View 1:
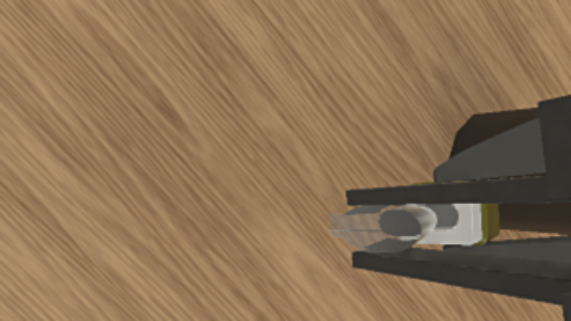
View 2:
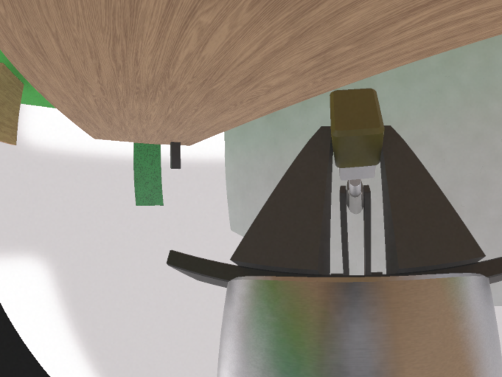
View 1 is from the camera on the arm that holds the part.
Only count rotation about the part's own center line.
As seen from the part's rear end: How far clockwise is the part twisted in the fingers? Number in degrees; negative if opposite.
4
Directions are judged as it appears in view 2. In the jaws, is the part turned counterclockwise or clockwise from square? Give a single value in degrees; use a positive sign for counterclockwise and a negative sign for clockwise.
4
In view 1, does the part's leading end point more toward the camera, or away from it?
away
